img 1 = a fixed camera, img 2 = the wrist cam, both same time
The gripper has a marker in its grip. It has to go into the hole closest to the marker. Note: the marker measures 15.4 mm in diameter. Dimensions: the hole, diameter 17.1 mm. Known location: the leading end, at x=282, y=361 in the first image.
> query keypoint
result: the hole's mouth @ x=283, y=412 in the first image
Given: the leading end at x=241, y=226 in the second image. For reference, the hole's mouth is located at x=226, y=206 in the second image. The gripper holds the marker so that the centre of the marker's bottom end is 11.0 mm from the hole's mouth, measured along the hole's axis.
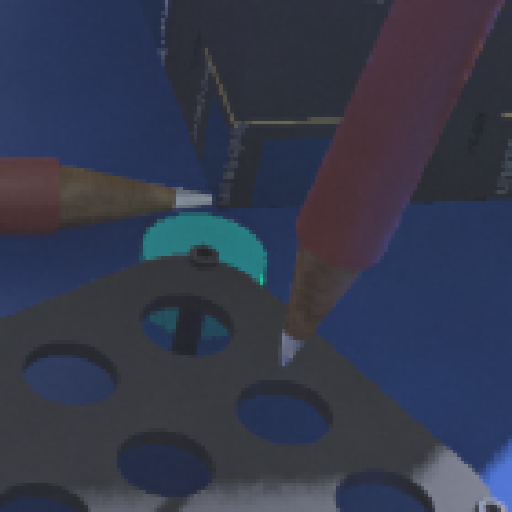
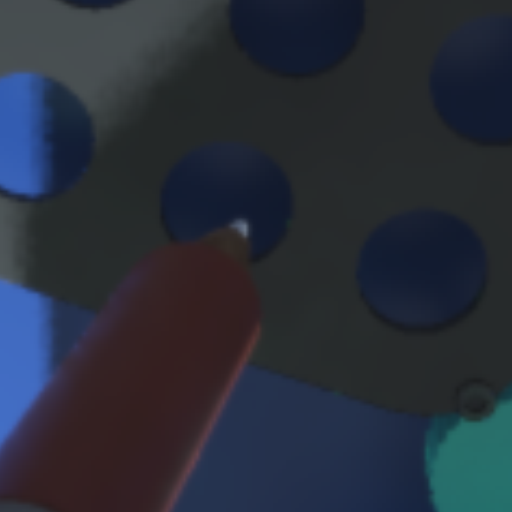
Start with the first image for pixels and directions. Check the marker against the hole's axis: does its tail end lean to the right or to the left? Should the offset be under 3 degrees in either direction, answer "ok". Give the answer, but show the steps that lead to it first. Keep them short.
Leading end at x=282, y=361
50 mm back along its center line: x=377, y=156
If it were straight, that would be at x=335, y=134
The difference has a component of 45.6 px to the right
At about 6.21 px/mm, that's 45.6 / 6.21 = 7.3 mm
Its tail end leans asin(7.3 / 50) = 8° that way, so its leading end points to the left
Answer: Right

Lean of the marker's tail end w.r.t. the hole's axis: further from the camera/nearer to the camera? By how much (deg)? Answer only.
Nearer, 3 degrees

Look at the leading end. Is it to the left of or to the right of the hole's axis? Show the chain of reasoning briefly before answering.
Leading end at x=282, y=361, hole at x=283, y=412
Gap along the axis ≈ 11.0 mm
Pushed straight in, it lands at x=271, y=408
Its miss has a component of 12.5 px to the left
Scale that way ≈ 5.78 px/mm
Offset = 12.5 / 5.78 = 2.2 mm
Answer: Left
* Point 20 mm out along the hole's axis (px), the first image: x=304, y=326
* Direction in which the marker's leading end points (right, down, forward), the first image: [-0.18, 0.66, 0.73]
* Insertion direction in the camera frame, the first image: [-0.05, 0.73, 0.68]
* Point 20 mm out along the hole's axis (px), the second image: x=222, y=253
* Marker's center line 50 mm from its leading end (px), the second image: x=151, y=372
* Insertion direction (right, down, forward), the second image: [0.12, -0.21, 0.97]
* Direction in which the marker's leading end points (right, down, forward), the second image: [0.27, -0.21, 0.94]
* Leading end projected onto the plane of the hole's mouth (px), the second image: x=242, y=201

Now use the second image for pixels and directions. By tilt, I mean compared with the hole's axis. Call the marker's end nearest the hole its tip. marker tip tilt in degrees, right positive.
9

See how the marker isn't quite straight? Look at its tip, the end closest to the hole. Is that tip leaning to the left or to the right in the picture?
Right
